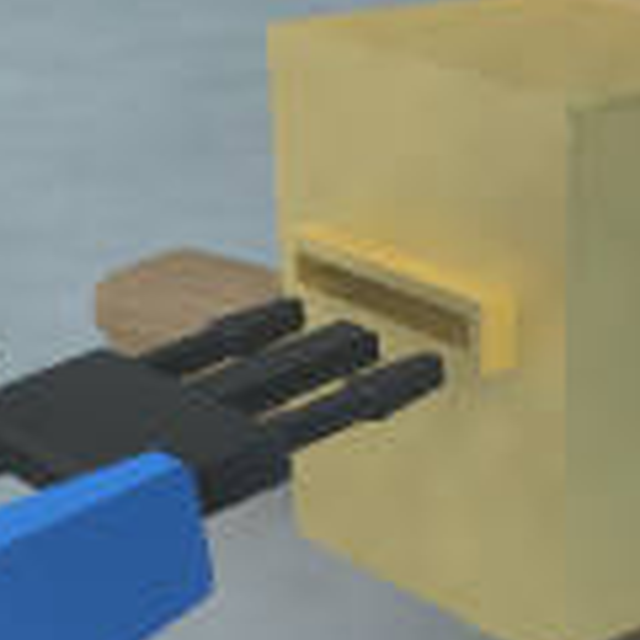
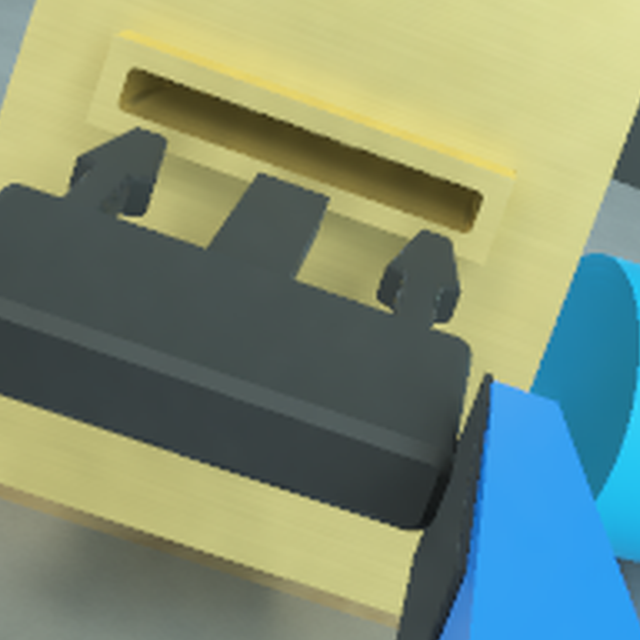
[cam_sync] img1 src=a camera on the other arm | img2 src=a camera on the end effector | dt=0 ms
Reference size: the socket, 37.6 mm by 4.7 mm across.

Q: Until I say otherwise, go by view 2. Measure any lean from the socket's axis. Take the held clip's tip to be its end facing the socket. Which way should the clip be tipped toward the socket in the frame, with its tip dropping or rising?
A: dropping
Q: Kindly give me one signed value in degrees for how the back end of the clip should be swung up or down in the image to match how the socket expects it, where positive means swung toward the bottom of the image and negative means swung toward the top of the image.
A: -7.2°
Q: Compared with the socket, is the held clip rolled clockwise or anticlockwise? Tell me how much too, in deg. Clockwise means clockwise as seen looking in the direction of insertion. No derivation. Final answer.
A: 0.0°
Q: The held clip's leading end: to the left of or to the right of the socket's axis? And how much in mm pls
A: Left, 1.0 mm
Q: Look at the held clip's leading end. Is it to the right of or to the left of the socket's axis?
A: Left
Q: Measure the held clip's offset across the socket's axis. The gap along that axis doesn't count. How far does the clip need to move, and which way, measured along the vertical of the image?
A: 4.6 mm toward the top
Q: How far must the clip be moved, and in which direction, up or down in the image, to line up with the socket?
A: 4.6 mm up
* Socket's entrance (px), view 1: [379, 299]
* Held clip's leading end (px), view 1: [364, 338]
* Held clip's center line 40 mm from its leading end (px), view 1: [107, 446]
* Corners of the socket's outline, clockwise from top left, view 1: [294, 249], [469, 317], [470, 352], [296, 283]
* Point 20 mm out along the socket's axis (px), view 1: [254, 329]
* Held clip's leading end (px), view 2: [289, 201]
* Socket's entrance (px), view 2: [302, 151]
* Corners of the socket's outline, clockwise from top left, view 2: [130, 64], [485, 193], [469, 236], [115, 109]
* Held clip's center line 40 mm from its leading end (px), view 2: [197, 357]
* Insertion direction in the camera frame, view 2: [-0.04, -0.17, 0.98]
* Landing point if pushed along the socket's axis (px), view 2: [293, 196]
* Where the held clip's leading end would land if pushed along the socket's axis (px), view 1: [383, 333]
